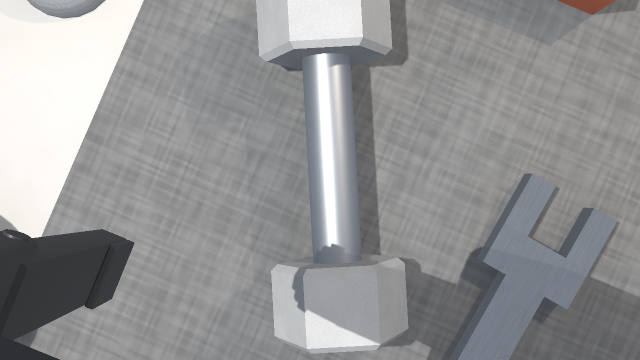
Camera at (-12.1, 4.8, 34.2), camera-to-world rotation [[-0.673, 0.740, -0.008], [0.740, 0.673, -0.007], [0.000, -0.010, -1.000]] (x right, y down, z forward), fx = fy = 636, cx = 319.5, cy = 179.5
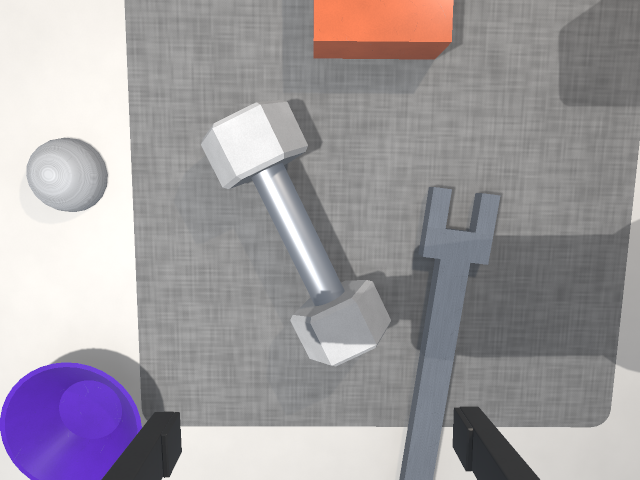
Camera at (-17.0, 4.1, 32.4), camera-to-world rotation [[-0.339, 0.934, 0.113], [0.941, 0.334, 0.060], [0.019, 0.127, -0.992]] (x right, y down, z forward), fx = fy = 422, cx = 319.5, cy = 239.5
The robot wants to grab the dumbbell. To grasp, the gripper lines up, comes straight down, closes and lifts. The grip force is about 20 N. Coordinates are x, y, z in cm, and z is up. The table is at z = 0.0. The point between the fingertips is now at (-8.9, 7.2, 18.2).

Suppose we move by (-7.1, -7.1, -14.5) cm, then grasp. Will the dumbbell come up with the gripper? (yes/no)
no
